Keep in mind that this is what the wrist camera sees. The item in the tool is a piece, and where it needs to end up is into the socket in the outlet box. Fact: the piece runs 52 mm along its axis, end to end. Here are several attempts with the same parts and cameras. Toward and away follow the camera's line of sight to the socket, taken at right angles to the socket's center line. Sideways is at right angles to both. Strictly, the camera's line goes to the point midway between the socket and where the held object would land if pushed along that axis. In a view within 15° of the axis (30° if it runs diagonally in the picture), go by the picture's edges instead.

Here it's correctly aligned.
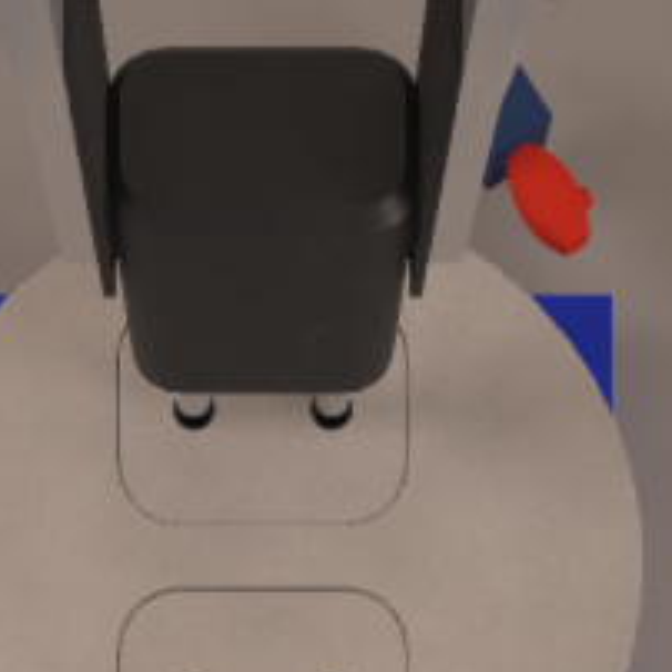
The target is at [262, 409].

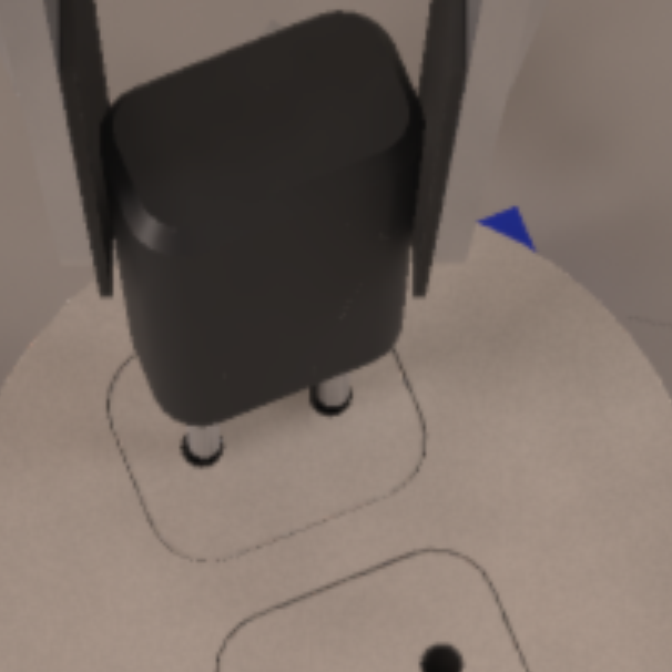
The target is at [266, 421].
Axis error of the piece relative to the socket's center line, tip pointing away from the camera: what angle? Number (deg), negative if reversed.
-0.6

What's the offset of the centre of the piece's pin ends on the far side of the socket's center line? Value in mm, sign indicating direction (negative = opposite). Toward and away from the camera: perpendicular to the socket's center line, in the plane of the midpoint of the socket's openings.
0.0

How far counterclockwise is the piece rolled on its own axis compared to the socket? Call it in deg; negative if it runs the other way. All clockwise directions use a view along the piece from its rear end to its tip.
0.0

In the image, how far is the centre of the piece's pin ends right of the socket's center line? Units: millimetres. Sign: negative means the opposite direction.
0.4

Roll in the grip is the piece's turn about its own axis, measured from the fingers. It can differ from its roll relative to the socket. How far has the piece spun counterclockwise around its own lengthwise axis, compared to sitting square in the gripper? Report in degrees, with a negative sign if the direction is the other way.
21.6

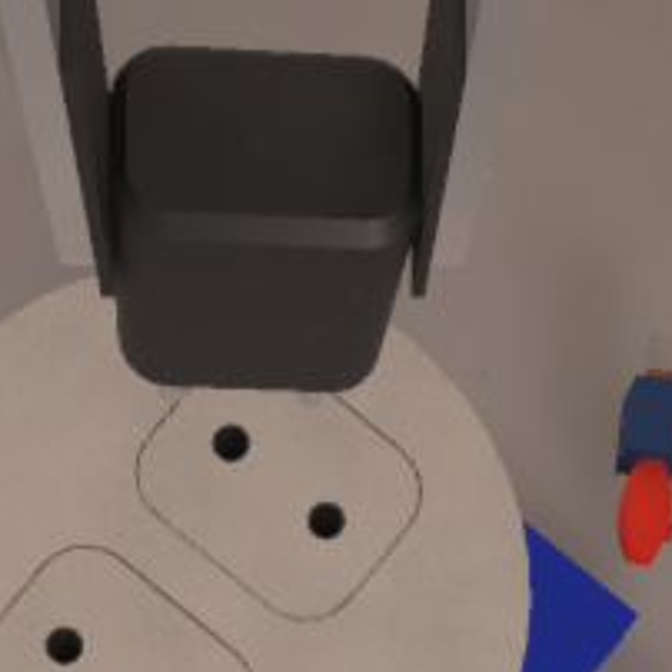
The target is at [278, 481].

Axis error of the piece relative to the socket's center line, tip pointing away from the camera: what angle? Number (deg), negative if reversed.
3.0

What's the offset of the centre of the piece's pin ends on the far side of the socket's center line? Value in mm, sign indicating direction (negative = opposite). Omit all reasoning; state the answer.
-0.4

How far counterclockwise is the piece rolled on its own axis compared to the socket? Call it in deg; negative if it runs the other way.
39.1

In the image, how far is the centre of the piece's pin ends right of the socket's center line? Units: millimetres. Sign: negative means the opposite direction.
-5.7

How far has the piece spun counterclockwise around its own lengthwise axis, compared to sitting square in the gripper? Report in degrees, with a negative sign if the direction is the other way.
-0.3

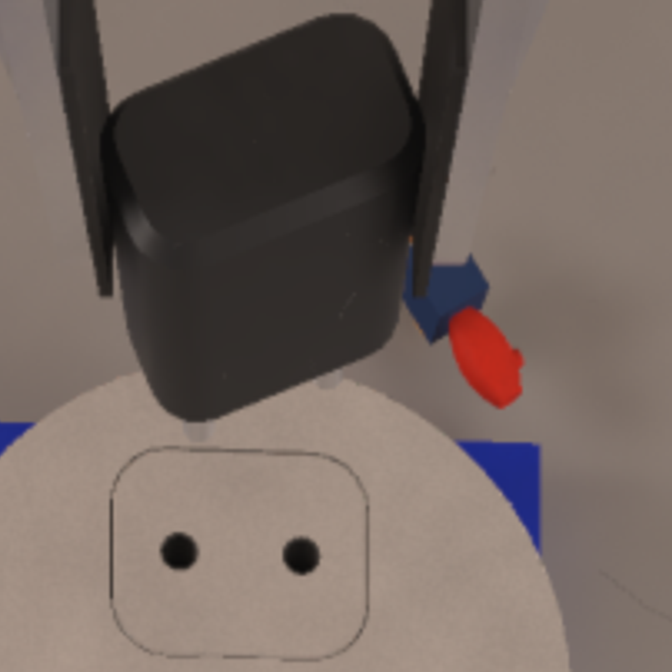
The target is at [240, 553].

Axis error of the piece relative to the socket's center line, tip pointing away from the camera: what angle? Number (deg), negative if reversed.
0.0

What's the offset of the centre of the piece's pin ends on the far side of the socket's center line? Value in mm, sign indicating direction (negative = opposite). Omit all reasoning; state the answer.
9.5

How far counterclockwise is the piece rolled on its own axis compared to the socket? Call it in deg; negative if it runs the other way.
22.4

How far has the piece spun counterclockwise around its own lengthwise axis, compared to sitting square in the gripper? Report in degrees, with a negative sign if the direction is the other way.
22.4

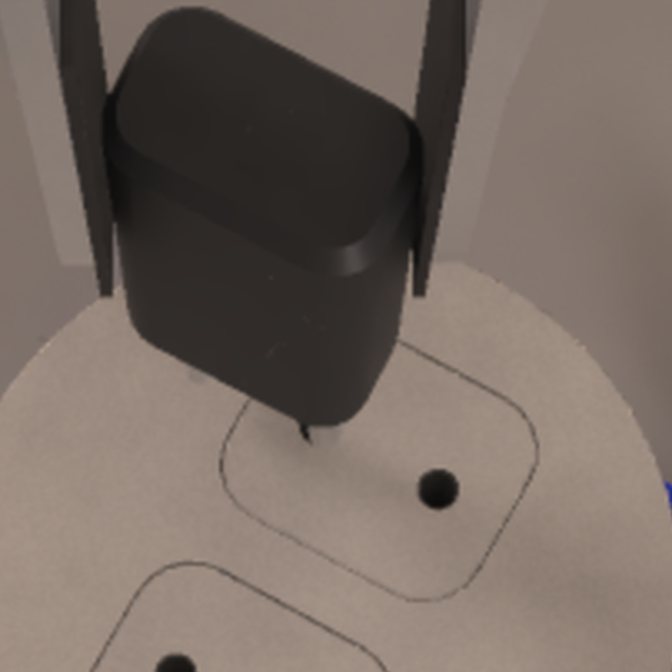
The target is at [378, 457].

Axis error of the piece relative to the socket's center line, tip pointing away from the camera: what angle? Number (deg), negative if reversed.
2.6

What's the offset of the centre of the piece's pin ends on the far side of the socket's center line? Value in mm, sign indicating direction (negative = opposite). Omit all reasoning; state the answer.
4.6

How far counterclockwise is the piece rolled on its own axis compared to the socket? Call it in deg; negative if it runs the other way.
2.0

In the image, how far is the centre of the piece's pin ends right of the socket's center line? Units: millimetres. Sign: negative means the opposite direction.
-16.4

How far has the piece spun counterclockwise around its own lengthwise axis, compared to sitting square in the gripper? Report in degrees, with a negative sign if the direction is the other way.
-27.5

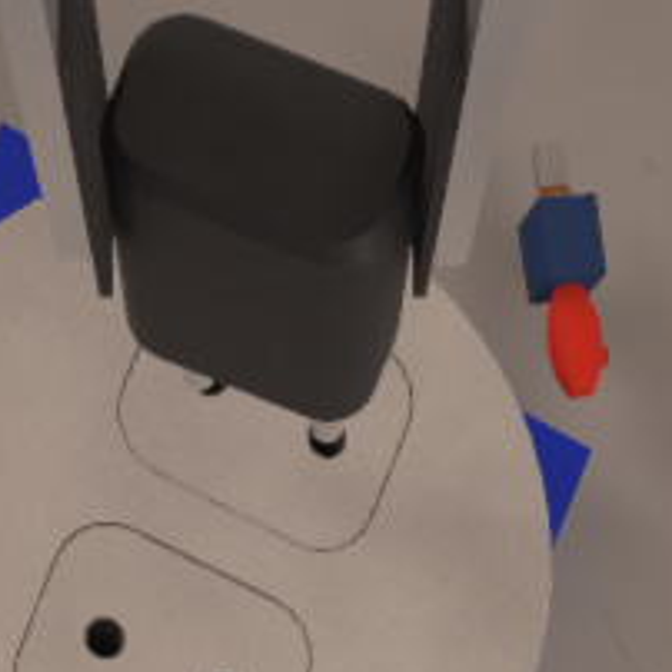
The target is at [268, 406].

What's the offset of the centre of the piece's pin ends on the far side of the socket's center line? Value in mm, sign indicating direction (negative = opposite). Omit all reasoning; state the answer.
-6.0

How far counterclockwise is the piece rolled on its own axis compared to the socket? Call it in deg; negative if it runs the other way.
-0.3

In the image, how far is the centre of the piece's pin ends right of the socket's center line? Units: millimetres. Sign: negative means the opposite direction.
-0.9

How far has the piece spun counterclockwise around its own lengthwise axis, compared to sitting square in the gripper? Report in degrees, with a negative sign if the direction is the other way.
-21.9

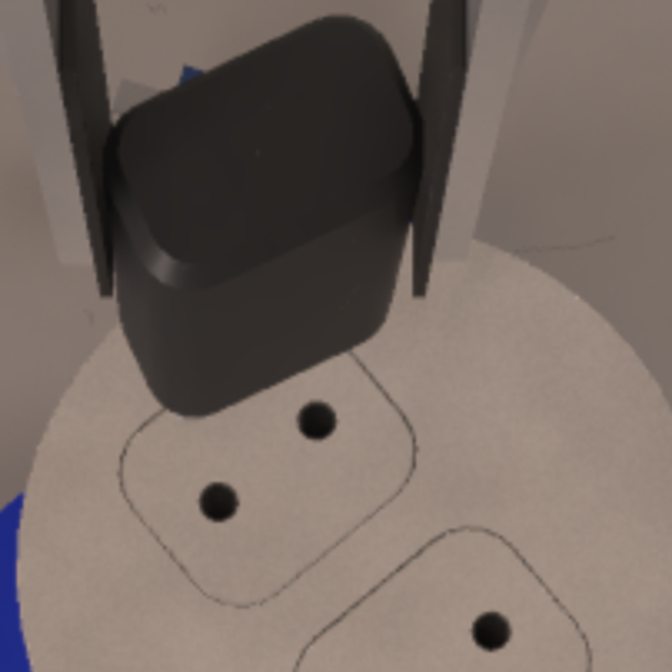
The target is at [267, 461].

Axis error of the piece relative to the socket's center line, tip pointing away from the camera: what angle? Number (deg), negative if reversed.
4.8

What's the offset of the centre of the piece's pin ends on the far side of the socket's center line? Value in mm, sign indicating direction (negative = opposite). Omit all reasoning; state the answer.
2.6

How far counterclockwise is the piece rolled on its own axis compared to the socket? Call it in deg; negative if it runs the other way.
-14.2

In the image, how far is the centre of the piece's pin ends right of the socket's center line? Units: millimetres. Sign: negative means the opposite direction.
-2.4

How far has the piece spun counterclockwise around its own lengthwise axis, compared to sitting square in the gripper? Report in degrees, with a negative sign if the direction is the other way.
25.4

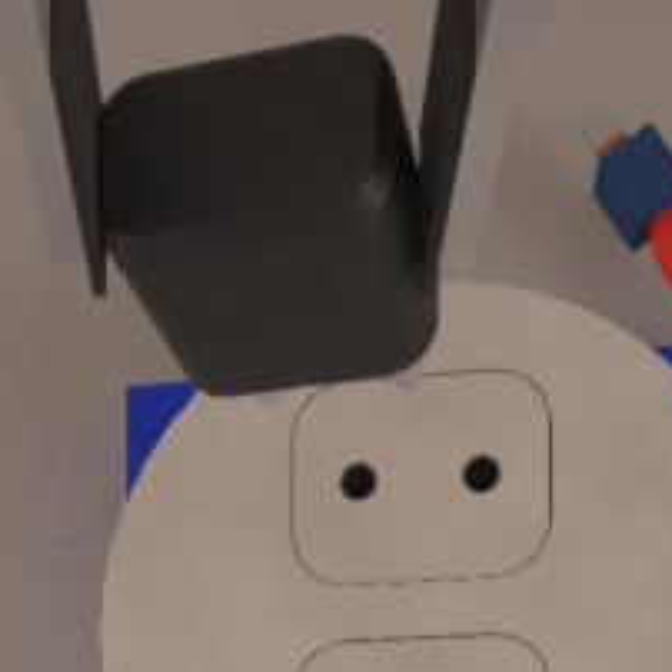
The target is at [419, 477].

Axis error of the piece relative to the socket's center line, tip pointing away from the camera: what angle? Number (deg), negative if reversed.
1.8

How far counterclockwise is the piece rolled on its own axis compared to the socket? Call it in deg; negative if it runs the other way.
0.0

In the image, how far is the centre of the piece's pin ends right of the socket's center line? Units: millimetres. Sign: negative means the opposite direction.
-9.9

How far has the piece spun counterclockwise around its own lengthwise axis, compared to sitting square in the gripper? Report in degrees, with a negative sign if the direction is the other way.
0.5
